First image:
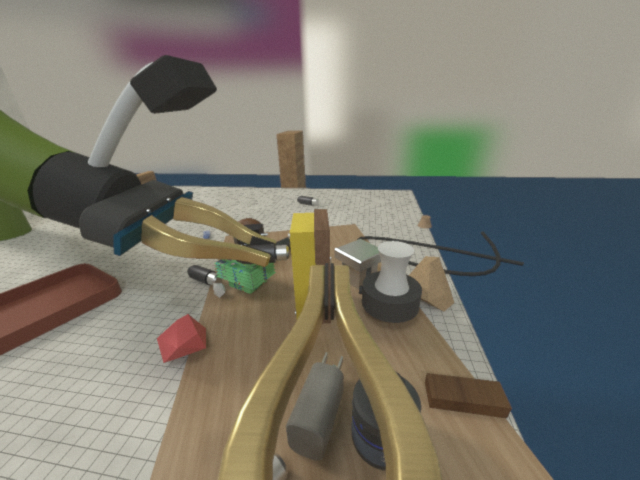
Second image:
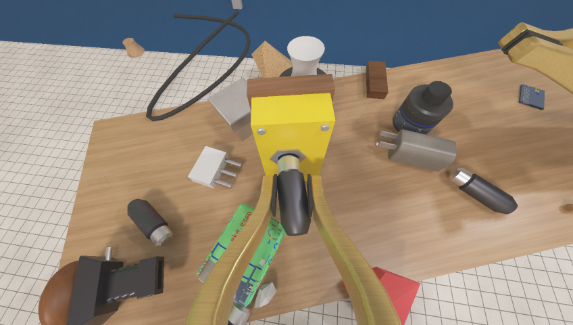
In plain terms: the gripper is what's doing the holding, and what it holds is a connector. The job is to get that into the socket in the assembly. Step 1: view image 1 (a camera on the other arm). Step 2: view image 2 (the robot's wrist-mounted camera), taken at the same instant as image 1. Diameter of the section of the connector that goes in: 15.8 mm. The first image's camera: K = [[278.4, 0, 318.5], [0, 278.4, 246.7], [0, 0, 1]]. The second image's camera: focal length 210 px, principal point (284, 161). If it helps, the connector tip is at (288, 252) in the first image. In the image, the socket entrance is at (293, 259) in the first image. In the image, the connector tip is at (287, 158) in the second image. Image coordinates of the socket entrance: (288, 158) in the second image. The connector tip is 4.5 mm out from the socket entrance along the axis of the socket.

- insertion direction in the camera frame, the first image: [1.00, -0.03, 0.00]
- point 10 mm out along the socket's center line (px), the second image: (288, 170)
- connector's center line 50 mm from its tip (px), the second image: (297, 230)
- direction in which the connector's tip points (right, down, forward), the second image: [-0.11, -0.89, 0.44]
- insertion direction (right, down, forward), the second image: [-0.05, -0.90, 0.44]
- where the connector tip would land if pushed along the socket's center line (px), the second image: (287, 153)
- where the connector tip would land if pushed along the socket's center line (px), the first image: (293, 252)
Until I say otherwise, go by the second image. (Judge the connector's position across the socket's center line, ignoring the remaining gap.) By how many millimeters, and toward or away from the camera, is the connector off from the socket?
8.5 mm toward the camera.
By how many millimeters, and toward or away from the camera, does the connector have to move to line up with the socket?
8.5 mm away from the camera.
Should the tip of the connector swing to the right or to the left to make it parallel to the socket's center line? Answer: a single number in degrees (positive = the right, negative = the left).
3.7
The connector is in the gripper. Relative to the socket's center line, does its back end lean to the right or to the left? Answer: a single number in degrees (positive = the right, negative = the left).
3.7
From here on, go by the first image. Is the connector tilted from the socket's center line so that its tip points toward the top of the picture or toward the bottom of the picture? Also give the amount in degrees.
up, 1.7 deg
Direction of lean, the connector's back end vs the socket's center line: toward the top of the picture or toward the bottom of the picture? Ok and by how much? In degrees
down, 1.7 deg
